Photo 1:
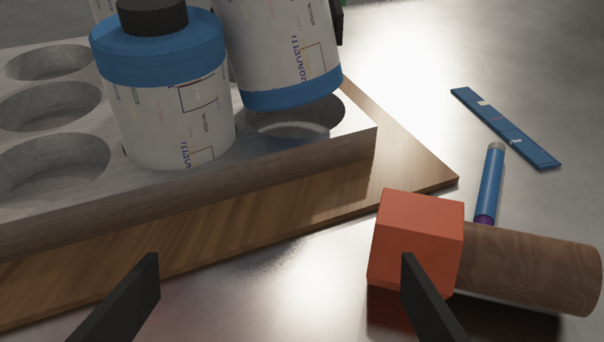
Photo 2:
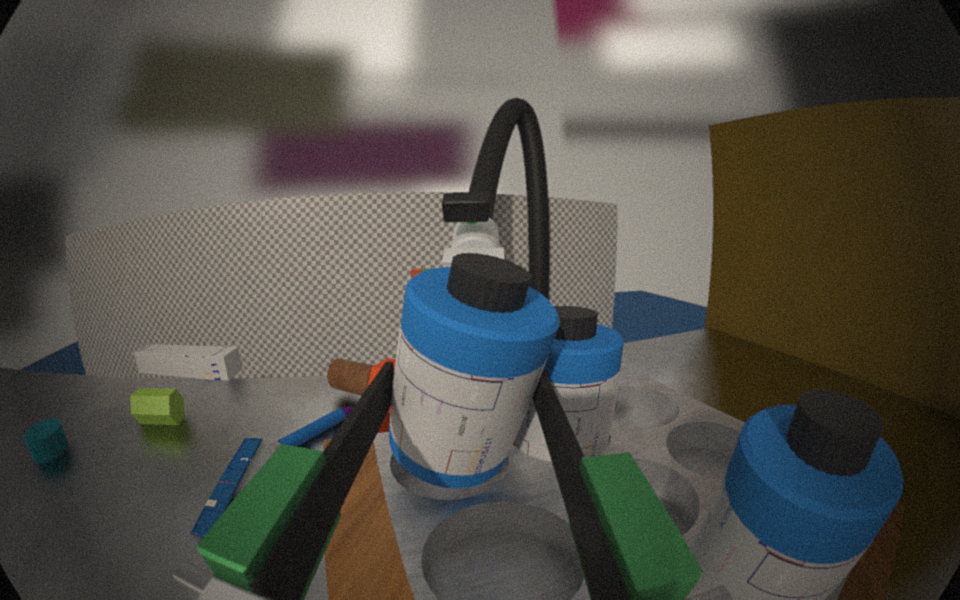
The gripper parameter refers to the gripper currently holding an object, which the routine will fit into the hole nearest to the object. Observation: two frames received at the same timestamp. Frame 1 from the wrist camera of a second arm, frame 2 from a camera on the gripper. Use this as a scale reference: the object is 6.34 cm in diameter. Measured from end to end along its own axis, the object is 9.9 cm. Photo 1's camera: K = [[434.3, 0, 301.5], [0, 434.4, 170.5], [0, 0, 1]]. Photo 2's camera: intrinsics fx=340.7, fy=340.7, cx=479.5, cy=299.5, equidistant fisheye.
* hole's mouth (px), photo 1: [293, 109]
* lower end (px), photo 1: [293, 92]
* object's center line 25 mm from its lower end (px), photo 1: [283, 52]
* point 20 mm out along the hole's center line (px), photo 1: [293, 80]
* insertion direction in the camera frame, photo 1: [0.01, 0.78, 0.63]
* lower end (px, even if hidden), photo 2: [448, 442]
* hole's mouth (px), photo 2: [449, 459]
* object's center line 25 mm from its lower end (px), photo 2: [456, 408]
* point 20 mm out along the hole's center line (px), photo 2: [447, 429]
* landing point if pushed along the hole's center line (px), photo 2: [449, 459]
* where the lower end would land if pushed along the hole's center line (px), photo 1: [293, 109]
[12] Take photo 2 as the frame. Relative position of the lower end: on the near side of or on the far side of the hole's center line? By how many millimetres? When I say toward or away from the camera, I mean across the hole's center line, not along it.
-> 0 mm
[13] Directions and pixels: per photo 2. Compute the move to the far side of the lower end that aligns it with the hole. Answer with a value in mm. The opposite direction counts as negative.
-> 0
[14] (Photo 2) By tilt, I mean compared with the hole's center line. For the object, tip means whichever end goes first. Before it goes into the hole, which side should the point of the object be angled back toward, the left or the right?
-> It should be angled back toward the right.
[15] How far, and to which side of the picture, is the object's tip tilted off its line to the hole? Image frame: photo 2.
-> 11.2° to the left
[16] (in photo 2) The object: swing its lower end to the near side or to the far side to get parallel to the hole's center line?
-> near side
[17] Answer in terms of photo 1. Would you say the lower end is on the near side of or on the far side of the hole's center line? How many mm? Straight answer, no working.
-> 0 mm
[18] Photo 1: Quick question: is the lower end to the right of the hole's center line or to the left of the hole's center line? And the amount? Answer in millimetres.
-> 0 mm
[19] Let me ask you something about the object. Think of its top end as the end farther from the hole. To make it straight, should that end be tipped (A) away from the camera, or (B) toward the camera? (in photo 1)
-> B
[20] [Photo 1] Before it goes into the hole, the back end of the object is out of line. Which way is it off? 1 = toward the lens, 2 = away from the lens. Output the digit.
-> 2
